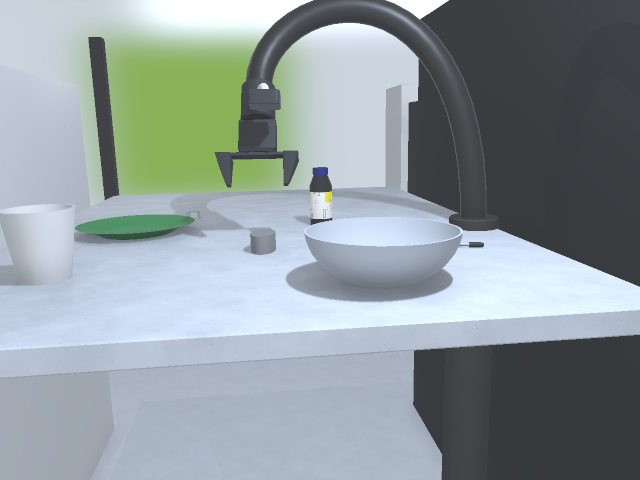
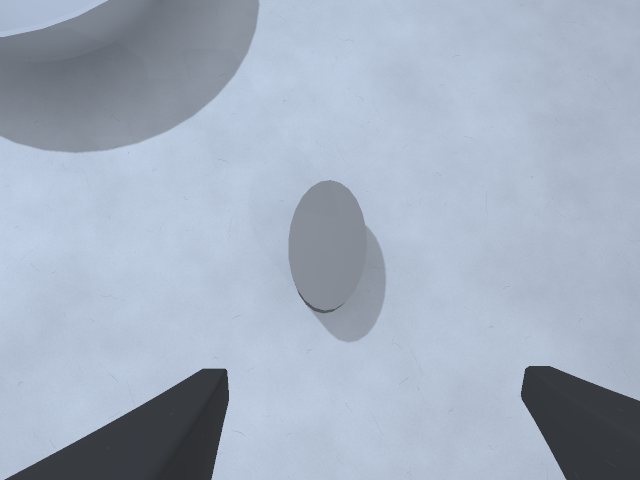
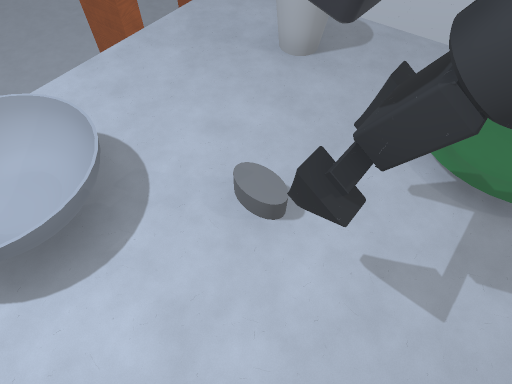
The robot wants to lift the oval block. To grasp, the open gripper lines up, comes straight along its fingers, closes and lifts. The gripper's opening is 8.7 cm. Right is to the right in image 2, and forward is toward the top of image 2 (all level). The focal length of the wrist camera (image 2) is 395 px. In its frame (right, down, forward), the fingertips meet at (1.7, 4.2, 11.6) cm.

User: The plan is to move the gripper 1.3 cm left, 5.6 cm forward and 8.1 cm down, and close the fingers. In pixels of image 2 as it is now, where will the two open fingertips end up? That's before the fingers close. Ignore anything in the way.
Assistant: (240, 250) and (406, 250)

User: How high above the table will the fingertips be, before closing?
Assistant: 1.6 cm

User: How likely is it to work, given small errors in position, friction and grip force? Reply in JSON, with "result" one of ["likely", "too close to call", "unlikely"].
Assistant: {"result": "likely"}
